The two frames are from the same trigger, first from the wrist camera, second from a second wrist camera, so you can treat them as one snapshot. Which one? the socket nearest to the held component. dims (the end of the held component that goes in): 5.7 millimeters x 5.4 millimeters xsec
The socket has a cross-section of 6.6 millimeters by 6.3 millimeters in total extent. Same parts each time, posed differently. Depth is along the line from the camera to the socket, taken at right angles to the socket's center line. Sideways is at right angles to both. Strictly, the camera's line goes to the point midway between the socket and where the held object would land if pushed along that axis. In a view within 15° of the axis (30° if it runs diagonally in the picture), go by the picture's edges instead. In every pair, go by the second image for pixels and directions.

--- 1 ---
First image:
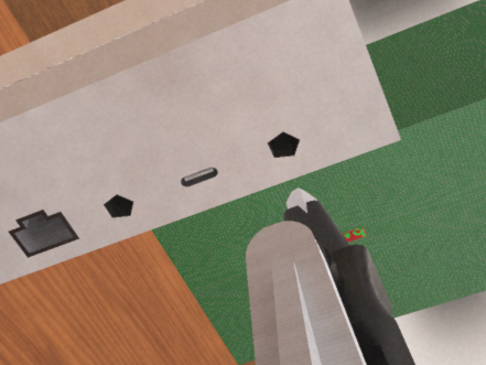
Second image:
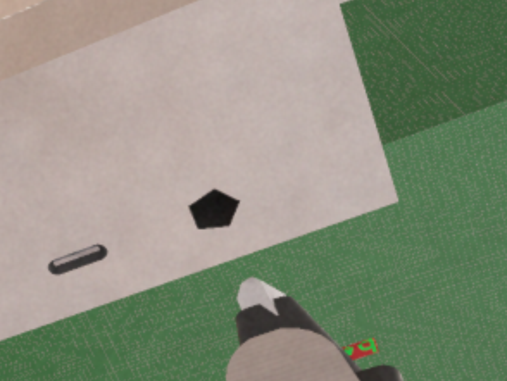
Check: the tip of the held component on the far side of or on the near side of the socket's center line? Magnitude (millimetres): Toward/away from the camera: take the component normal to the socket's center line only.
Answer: 0 mm

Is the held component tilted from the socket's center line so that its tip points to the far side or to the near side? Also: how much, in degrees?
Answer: 0.0 deg

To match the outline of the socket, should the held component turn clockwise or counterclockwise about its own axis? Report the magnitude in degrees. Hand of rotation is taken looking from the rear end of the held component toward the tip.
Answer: 0.0 deg

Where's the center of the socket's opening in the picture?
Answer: [214, 210]

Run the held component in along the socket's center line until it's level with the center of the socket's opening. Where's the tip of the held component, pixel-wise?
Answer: [214, 210]

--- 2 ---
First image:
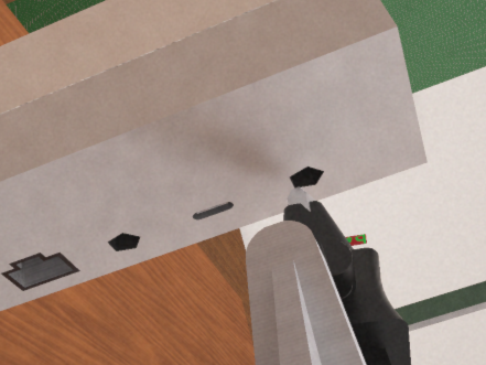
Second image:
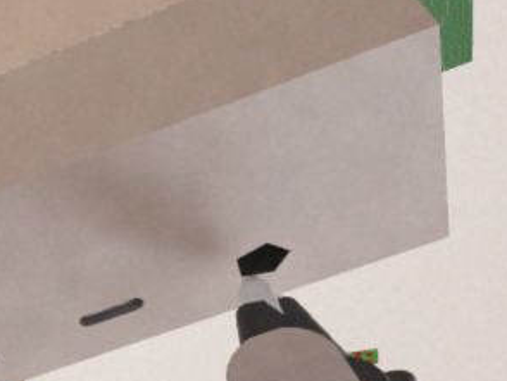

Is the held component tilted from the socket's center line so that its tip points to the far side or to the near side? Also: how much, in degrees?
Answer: far side, 16.8 deg

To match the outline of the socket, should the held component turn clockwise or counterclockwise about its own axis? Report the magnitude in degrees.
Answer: counterclockwise, 11.5 deg

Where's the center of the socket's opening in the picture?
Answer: [261, 260]

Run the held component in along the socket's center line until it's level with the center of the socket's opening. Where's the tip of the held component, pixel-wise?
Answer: [241, 263]

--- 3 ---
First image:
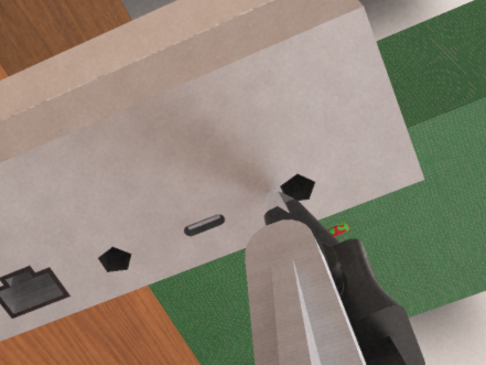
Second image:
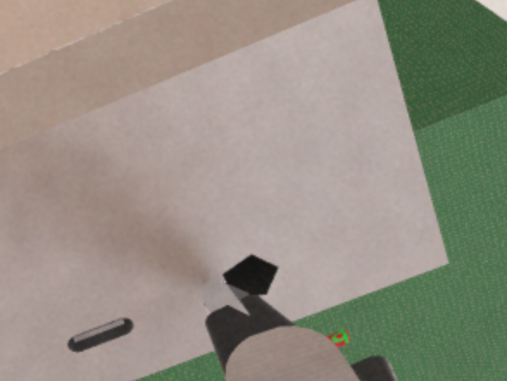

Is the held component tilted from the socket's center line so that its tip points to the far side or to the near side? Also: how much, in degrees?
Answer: near side, 3.7 deg

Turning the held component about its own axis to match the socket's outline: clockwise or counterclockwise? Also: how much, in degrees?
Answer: counterclockwise, 0.7 deg

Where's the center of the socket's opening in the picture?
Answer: [250, 277]

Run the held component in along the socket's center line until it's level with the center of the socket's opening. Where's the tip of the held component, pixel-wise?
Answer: [210, 282]
